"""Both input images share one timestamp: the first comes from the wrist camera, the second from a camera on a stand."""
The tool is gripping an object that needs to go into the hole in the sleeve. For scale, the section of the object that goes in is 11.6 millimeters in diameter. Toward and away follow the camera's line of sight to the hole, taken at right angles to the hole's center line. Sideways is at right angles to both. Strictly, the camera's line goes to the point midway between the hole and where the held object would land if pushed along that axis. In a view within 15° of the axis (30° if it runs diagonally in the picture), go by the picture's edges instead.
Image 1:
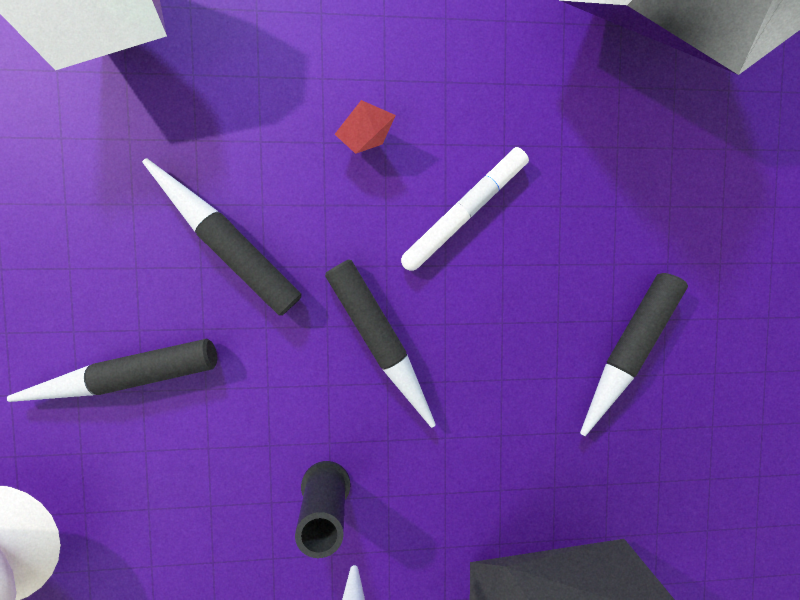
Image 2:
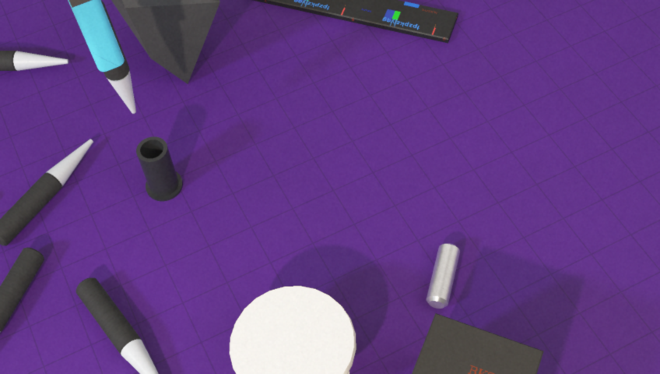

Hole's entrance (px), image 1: (319, 535)
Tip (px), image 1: (354, 569)
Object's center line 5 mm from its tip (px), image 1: (354, 581)
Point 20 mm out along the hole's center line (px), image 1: (313, 578)
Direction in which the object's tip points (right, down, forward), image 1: [-0.07, -0.04, 1.00]
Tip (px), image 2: (133, 111)
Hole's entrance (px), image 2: (151, 149)
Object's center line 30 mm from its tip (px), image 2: (118, 73)
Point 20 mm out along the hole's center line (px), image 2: (143, 125)
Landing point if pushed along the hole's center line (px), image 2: (141, 134)
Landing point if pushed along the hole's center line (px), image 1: (354, 530)

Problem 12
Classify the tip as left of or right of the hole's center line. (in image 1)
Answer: Right

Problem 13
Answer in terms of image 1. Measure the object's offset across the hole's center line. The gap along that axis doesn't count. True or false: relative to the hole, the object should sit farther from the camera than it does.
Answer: True

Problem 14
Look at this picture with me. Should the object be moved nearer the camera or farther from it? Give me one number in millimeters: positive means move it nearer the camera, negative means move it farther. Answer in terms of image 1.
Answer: -2.1 mm
